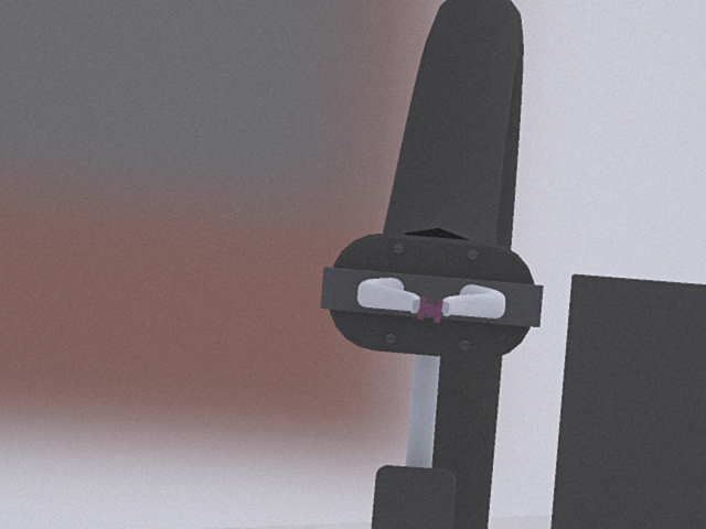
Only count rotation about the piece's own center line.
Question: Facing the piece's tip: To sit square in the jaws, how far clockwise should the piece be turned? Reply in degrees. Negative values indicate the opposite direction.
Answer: -6
